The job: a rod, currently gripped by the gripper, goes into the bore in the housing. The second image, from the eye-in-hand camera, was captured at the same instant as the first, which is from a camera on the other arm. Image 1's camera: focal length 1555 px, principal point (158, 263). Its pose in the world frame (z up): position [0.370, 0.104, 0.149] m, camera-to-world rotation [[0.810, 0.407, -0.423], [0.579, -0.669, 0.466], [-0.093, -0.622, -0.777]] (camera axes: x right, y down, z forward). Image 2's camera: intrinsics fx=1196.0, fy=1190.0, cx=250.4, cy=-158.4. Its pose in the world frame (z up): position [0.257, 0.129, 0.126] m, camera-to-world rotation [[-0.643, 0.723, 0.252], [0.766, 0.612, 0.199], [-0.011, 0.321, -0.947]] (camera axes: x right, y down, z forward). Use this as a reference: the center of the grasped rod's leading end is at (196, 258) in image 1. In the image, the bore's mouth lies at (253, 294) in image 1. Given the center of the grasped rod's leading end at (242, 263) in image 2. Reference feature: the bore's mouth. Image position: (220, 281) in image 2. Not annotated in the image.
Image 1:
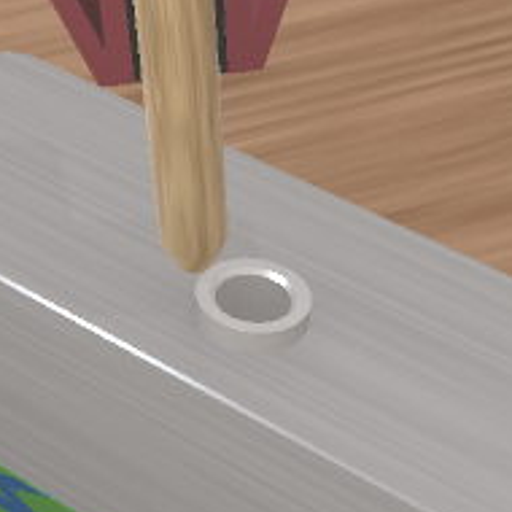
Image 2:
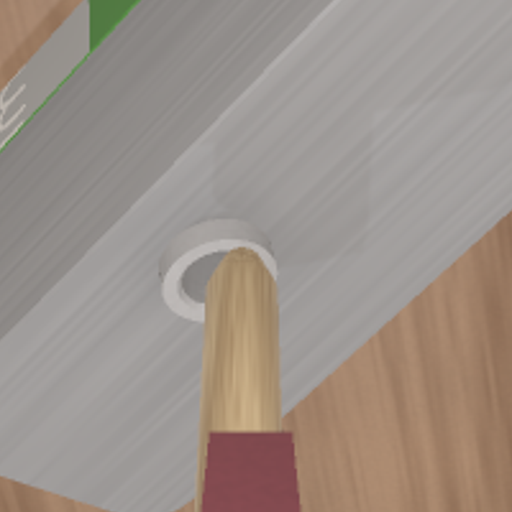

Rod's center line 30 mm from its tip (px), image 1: (175, 13)
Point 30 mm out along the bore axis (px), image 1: (292, 11)
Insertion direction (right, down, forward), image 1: [-0.07, 0.78, 0.62]
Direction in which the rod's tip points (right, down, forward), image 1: [0.07, 0.63, 0.77]
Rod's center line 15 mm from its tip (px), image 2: (240, 392)
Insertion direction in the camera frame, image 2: [-0.20, -0.48, 0.86]
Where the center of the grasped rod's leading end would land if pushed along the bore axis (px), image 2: (235, 237)
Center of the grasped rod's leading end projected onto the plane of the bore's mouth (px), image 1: (193, 284)

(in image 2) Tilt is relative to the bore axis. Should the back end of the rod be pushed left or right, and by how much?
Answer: Right, 10°

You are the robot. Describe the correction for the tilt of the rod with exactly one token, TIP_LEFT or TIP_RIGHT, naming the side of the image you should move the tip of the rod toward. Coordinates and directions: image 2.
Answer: TIP_LEFT

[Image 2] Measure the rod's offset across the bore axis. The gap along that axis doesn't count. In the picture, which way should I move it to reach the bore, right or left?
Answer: left

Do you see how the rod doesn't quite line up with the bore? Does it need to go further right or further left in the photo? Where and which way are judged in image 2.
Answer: It needs to go further left.

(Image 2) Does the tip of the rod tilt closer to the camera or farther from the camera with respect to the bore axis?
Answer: Farther

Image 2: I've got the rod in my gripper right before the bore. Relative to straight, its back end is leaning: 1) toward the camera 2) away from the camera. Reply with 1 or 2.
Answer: 1

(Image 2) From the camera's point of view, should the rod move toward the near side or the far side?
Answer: Toward the far side.

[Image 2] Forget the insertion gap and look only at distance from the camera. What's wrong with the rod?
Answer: Too close to the camera.
